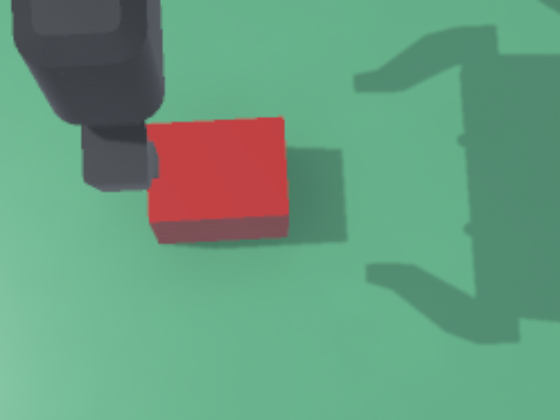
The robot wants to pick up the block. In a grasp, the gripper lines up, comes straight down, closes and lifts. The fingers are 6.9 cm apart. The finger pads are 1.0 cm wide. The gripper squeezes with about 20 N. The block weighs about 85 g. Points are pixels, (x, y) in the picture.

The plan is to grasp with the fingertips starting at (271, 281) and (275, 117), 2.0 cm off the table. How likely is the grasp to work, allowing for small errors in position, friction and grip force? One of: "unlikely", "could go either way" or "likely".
likely
